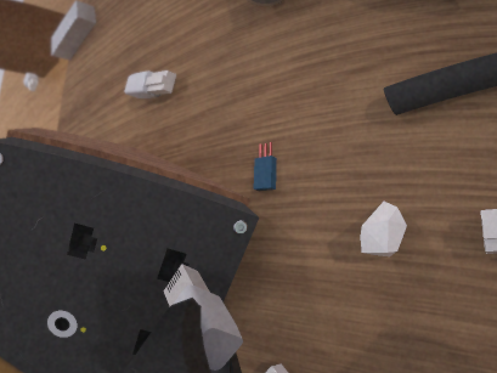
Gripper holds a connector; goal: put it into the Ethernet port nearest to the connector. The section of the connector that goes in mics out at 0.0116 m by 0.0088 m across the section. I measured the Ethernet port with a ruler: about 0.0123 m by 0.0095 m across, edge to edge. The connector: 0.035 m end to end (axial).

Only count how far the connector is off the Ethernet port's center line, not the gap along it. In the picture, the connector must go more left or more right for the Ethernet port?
More left
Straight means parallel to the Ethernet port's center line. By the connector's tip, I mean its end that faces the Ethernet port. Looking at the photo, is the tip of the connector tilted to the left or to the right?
To the left.
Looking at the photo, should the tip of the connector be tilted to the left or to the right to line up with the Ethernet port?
To the right.
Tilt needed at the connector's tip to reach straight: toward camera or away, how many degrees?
Away, 11°
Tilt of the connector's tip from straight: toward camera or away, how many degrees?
Toward, 11°
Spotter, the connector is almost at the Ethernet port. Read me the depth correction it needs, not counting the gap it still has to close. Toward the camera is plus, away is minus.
+1.3 mm
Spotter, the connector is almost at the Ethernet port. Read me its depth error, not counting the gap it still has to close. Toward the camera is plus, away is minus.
-1.3 mm
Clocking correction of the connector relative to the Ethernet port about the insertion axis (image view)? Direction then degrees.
CCW 13 deg
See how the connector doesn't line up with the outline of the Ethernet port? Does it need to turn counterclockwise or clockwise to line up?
counterclockwise
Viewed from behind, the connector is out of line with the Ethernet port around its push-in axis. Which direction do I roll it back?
Counterclockwise
